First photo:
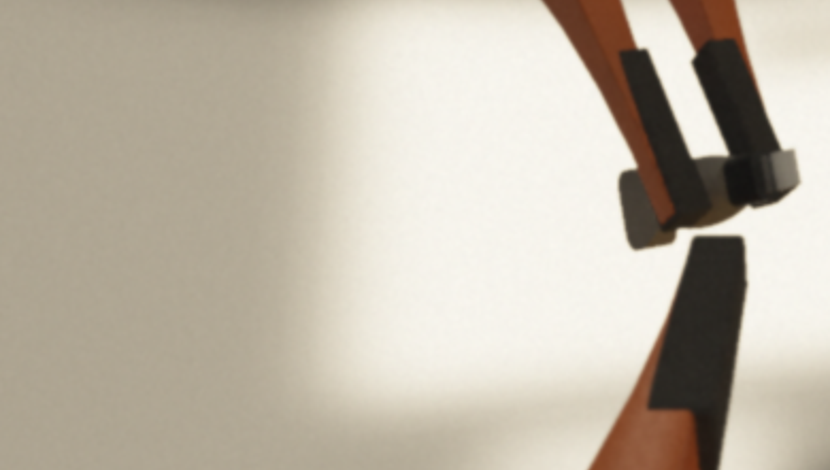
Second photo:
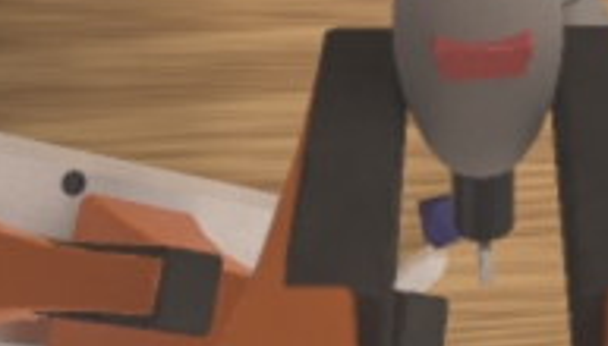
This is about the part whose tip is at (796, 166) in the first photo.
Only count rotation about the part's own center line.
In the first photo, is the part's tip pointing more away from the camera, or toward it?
toward
